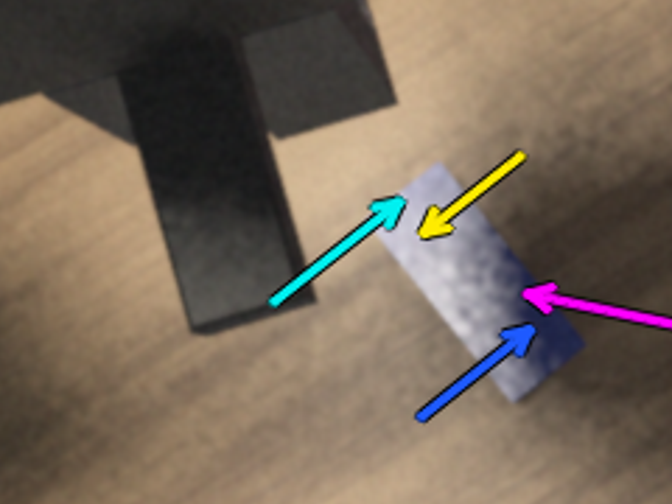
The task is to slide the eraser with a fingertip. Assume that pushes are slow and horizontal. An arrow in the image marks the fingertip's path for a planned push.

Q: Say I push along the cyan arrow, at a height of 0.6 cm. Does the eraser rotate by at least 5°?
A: Yes.
